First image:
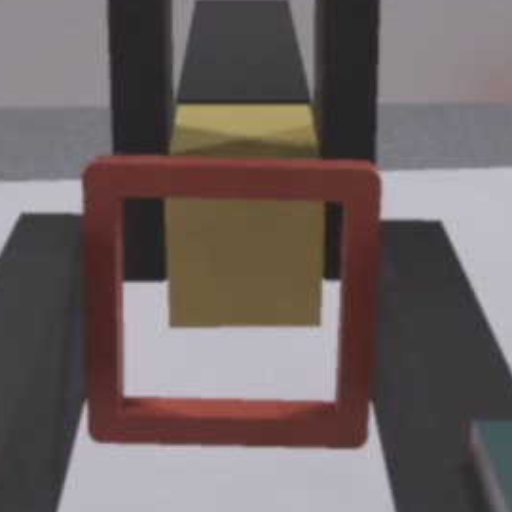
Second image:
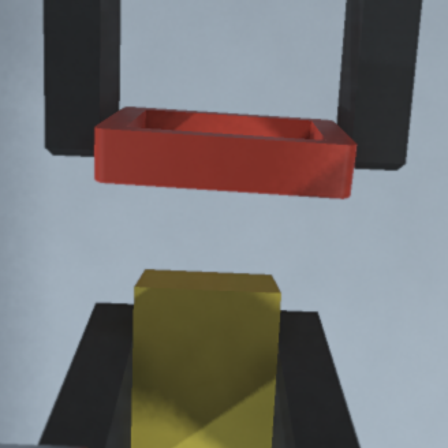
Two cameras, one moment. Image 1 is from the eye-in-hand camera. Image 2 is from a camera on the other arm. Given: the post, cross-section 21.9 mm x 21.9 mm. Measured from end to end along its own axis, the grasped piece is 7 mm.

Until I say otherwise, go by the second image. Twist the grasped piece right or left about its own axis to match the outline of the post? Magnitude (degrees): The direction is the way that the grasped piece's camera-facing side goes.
right, 1°
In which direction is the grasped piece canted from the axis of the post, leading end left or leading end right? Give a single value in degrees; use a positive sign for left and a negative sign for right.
1
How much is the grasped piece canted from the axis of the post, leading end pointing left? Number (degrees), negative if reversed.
1
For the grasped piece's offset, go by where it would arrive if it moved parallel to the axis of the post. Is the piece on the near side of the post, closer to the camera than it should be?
Yes
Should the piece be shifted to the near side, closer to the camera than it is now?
No
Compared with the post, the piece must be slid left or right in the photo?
Left
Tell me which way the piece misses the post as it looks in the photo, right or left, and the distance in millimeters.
Right, 1.8 millimeters
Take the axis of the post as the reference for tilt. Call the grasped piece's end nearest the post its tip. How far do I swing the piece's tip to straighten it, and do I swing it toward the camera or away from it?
8°, toward the camera
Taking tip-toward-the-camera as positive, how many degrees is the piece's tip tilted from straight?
-8 degrees
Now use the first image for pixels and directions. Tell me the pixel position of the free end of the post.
[245, 255]
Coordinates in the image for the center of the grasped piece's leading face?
[231, 296]
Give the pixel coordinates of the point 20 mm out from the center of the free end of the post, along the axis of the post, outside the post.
[245, 312]
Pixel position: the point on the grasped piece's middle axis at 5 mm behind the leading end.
[230, 307]
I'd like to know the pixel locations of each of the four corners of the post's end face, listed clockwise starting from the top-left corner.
[164, 180], [325, 180], [321, 327], [169, 327]
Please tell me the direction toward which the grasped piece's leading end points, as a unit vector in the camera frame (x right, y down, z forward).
[0.00, -0.31, 0.95]
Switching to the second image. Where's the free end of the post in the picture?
[208, 280]
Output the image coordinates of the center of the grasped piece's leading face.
[224, 171]
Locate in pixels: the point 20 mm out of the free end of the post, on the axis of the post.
[213, 149]
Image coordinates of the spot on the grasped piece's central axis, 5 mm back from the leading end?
[226, 137]
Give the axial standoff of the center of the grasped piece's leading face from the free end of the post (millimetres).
16.8 mm
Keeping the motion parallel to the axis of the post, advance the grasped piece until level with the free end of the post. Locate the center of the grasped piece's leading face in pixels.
[219, 281]
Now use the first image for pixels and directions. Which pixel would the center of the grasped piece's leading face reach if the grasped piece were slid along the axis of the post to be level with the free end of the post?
[232, 250]
